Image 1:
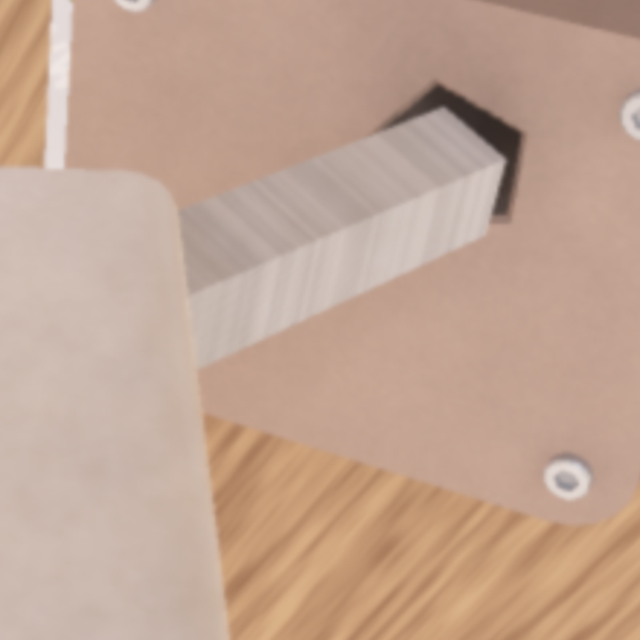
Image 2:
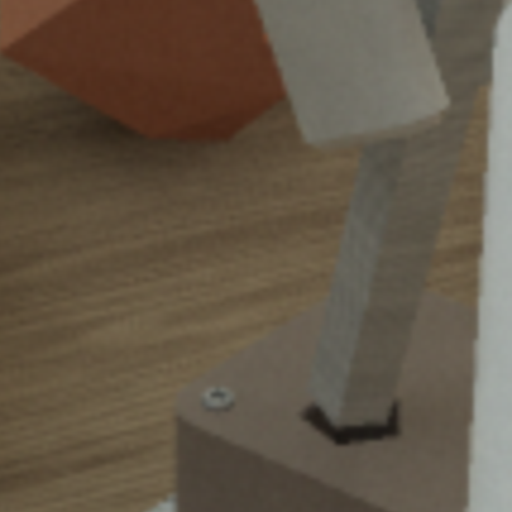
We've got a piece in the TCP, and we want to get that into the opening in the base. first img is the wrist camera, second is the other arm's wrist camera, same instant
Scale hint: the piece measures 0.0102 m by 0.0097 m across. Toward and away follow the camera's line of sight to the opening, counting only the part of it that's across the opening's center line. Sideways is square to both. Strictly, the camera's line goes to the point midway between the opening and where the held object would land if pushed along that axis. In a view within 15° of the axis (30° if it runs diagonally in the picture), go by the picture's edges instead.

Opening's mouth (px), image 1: (449, 160)
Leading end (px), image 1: (446, 176)
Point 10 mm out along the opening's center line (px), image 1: (407, 221)
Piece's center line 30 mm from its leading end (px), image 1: (212, 276)
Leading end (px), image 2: (351, 396)
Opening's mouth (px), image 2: (355, 416)
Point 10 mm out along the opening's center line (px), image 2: (359, 344)
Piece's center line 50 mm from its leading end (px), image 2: (431, 83)
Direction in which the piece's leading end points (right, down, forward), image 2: [-0.23, 0.63, 0.74]
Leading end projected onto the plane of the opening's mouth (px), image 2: (350, 414)
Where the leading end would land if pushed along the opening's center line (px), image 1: (456, 162)
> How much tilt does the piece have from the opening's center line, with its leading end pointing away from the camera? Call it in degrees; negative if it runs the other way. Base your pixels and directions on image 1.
3
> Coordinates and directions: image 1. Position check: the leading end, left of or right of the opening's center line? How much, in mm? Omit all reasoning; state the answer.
Right, 0.6 mm
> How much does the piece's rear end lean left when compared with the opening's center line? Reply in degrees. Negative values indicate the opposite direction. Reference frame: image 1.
18
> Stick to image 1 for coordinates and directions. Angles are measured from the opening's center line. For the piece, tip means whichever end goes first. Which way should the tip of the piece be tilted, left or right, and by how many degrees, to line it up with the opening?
Left, 18 degrees
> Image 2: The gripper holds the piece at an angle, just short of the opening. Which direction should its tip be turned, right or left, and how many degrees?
Right, 7 degrees
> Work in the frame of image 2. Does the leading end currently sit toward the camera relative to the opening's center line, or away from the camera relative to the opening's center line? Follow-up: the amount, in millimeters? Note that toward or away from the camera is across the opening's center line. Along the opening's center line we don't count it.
Away, 0.3 mm
